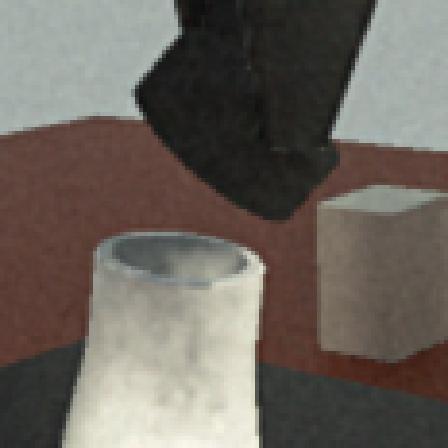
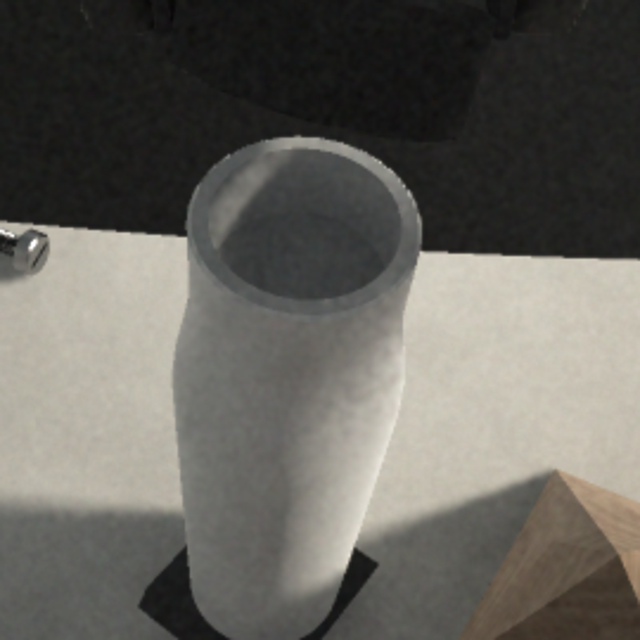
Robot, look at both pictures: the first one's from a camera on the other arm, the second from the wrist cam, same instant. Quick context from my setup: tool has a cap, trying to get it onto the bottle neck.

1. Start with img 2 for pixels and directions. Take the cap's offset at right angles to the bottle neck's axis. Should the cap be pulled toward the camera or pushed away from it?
pulled
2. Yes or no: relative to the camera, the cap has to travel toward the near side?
Yes
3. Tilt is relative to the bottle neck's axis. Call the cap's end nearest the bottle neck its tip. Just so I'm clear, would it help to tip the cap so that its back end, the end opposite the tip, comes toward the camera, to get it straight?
Yes
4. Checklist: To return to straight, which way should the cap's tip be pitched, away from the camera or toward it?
The tip should be pitched 33° away from the camera.
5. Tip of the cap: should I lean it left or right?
Right.
